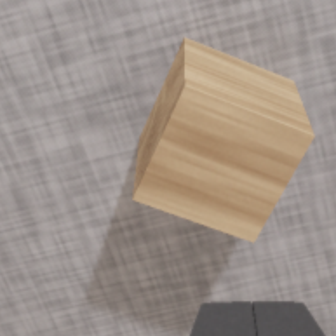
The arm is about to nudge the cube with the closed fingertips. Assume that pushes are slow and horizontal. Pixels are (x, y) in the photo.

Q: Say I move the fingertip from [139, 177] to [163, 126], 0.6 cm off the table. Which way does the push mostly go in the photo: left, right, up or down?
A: up

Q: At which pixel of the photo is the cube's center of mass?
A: [218, 136]

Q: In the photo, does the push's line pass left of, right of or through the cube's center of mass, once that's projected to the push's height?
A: Left of it

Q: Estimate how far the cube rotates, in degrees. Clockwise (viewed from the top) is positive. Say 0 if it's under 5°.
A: 15
